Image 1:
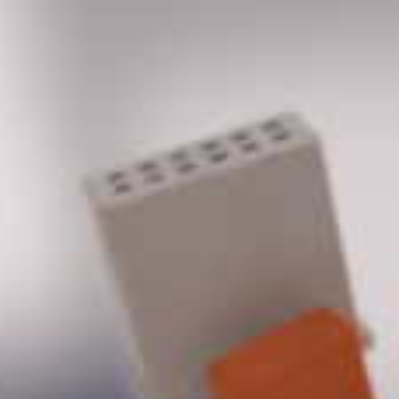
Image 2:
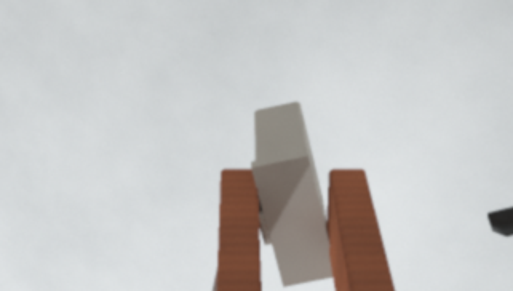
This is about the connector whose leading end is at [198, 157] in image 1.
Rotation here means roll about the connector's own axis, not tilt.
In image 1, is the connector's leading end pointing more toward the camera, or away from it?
Toward
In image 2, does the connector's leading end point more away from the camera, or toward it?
Away
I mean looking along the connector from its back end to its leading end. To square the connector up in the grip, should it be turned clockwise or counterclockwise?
Clockwise
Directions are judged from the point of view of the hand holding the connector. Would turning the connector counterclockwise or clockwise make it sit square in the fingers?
Clockwise
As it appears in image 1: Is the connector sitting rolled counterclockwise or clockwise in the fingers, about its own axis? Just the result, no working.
Clockwise
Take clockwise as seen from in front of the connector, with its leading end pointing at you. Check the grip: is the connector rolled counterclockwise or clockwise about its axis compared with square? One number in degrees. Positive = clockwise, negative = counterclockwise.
14
